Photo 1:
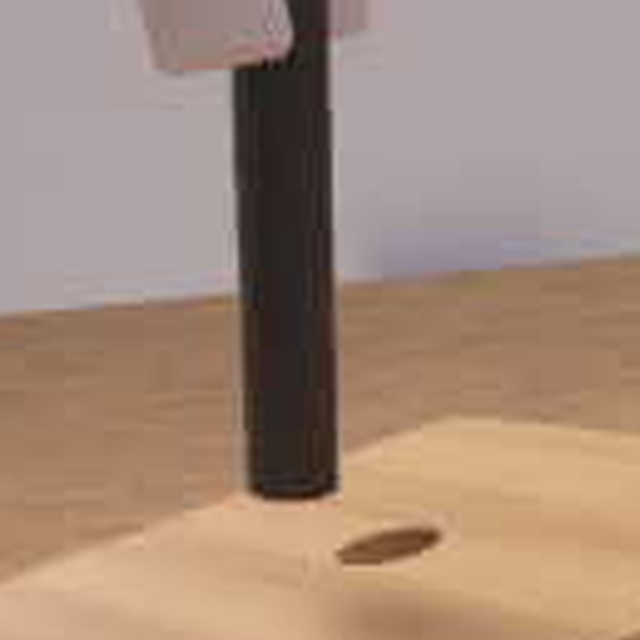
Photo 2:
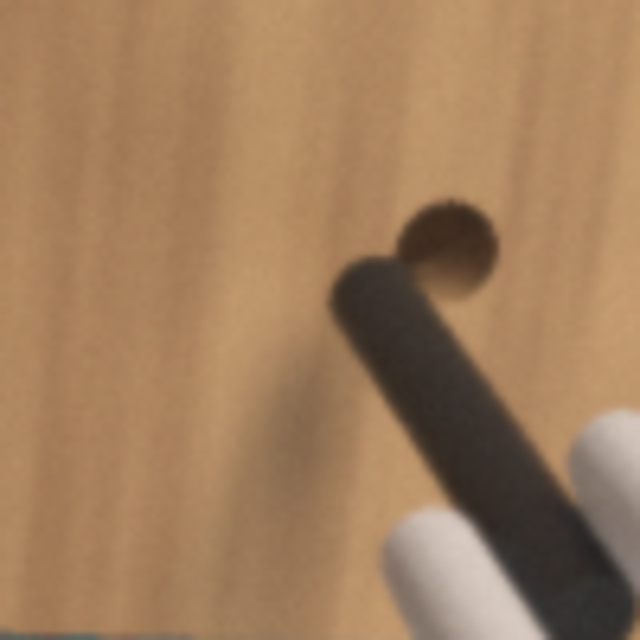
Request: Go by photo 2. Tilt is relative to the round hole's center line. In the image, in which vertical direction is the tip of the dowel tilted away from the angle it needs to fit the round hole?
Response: Up
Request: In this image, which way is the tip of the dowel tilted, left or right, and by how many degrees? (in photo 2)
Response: Left, 6 degrees
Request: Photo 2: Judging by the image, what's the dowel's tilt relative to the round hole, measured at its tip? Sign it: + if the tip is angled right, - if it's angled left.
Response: -6°
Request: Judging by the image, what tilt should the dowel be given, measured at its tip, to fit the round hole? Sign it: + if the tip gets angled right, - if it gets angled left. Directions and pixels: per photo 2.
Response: 6°
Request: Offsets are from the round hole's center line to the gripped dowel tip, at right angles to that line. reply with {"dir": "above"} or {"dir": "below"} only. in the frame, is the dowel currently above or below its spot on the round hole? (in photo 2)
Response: {"dir": "below"}
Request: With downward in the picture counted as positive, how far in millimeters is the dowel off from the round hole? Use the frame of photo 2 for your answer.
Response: +1 mm
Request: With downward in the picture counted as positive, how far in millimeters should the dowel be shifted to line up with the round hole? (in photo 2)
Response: -1 mm
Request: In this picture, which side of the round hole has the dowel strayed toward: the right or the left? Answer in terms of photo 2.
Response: It has strayed toward the left.
